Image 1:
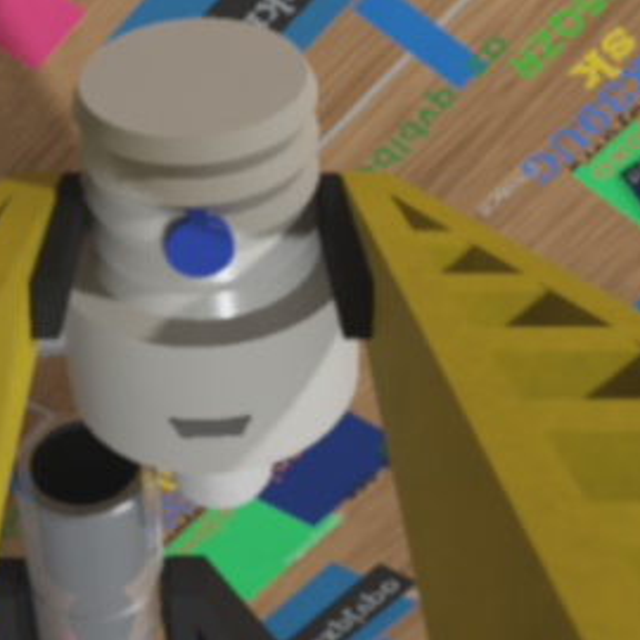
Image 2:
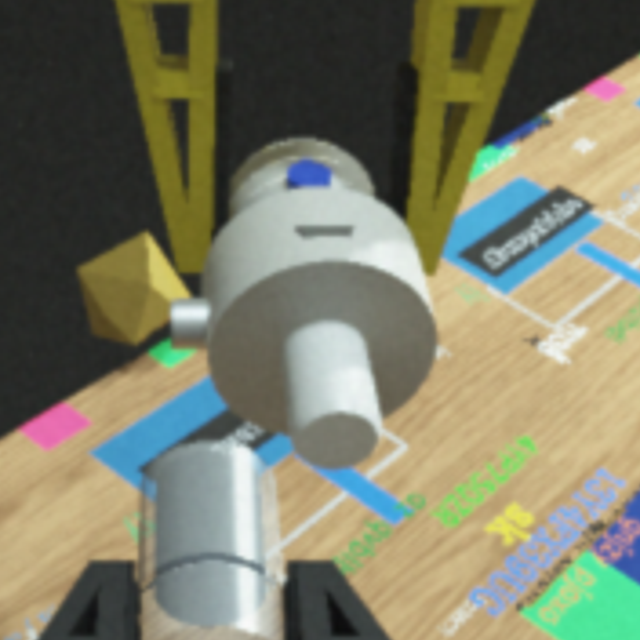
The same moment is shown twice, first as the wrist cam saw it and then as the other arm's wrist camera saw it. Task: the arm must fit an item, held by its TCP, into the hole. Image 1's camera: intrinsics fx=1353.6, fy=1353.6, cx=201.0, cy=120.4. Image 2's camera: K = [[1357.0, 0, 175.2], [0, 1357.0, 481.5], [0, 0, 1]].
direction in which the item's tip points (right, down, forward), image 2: [0.03, 0.71, -0.70]
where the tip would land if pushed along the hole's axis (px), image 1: x=221, y=492

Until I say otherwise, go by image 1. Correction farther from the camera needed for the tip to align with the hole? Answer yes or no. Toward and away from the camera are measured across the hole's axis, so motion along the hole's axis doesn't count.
yes

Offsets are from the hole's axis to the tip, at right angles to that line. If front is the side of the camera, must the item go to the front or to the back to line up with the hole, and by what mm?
To the back, 5.6 mm.
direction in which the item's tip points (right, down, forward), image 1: [0.06, 0.84, 0.55]

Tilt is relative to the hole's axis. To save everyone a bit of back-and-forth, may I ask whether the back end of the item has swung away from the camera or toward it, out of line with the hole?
Away

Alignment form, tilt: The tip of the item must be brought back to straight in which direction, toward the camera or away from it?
The tip must be brought back 2° away from the camera.
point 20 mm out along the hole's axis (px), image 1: x=70, y=321
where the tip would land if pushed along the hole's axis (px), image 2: x=339, y=459
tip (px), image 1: x=221, y=474

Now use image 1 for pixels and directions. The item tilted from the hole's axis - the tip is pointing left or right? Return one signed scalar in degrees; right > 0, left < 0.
2
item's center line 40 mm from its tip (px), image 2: x=301, y=232
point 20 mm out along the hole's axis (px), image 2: x=205, y=367
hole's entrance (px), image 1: x=85, y=460
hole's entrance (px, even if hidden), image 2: x=208, y=487
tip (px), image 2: x=337, y=441

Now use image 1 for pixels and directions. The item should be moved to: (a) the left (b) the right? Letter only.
a

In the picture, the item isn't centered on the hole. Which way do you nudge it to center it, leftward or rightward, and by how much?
Leftward, 13.9 mm
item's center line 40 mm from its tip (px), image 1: x=198, y=148

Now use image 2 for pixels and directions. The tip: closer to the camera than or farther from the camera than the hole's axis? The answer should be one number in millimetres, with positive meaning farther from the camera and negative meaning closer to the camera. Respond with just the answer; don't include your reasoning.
-3.0

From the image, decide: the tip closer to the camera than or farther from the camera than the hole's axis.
closer

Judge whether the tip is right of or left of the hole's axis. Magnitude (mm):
right, 14.7 mm

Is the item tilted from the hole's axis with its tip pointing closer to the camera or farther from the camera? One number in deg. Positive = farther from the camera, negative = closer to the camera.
-1
